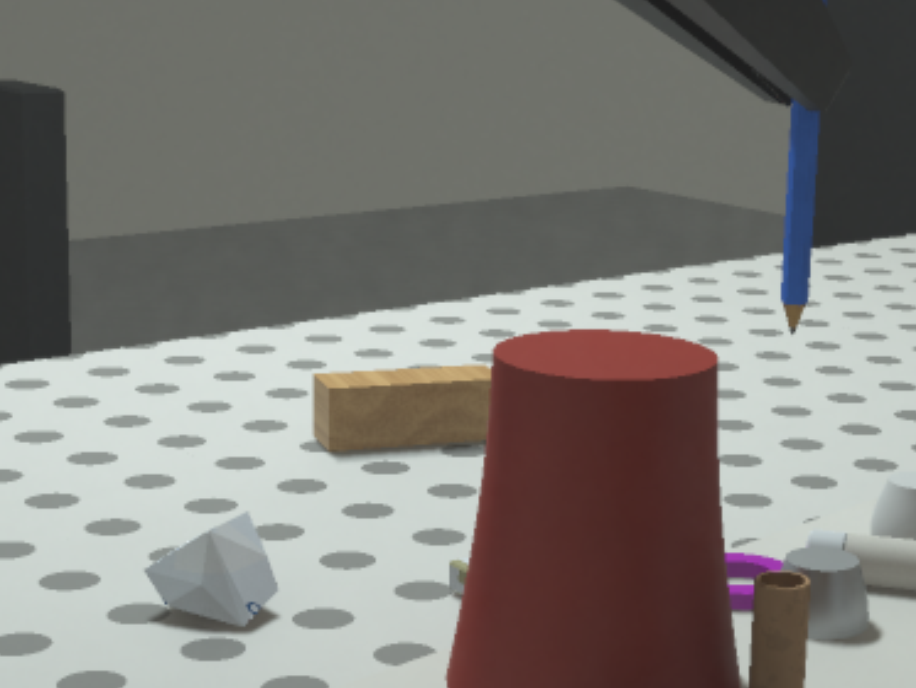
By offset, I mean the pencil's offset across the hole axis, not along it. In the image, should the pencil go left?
No
